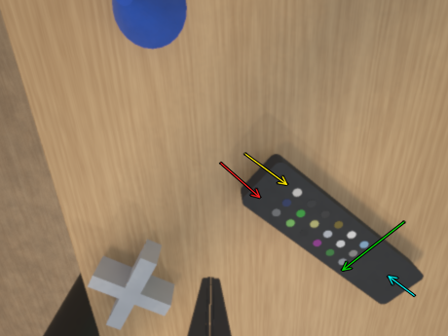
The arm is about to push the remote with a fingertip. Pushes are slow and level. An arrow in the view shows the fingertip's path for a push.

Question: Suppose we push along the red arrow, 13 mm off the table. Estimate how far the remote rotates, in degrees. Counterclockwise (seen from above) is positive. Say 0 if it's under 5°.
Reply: 0
